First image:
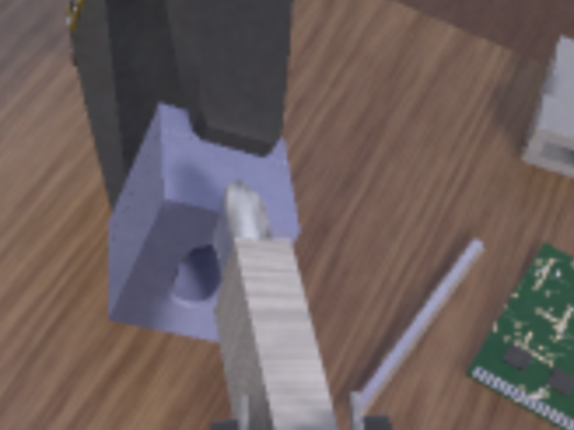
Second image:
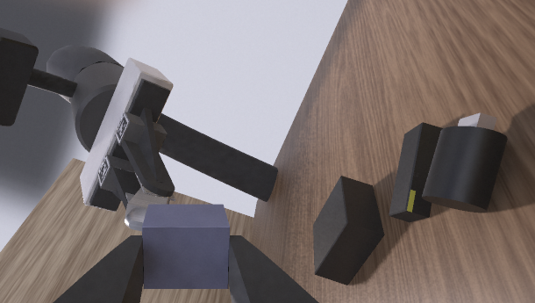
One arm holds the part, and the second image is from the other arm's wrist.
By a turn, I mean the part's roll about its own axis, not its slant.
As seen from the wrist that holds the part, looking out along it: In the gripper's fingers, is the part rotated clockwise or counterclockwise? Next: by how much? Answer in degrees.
clockwise, 15 degrees
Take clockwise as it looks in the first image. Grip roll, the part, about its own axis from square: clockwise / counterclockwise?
clockwise
